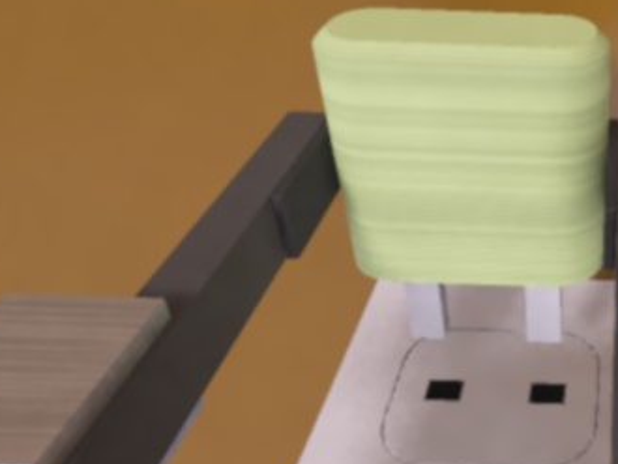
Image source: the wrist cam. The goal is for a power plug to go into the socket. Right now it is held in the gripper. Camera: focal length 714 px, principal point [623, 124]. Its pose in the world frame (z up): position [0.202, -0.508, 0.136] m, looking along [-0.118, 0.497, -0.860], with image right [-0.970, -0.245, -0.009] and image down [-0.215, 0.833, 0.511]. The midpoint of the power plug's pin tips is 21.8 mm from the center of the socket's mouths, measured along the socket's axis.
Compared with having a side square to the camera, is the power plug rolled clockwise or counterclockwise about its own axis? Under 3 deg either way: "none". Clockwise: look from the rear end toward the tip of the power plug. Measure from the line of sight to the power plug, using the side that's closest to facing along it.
clockwise
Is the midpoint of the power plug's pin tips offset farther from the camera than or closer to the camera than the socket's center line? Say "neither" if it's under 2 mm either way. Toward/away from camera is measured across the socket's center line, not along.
closer
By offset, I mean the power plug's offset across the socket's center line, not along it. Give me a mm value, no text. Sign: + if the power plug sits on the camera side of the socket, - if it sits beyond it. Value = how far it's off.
4
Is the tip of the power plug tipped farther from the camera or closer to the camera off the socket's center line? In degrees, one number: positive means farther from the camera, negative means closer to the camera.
0
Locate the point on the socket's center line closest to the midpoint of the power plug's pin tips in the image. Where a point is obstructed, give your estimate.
[490, 318]
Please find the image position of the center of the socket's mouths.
[496, 391]
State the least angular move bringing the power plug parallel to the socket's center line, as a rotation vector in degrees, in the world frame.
[0, 0, 0]
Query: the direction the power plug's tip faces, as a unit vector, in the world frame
[-0.21, 0.98, 0.00]
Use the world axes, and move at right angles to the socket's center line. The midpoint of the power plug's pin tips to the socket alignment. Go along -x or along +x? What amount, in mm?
0 mm
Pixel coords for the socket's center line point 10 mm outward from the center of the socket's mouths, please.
[493, 359]
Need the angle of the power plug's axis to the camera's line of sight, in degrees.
43
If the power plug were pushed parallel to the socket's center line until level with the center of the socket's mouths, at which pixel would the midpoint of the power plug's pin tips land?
[494, 408]
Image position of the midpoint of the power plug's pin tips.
[488, 333]
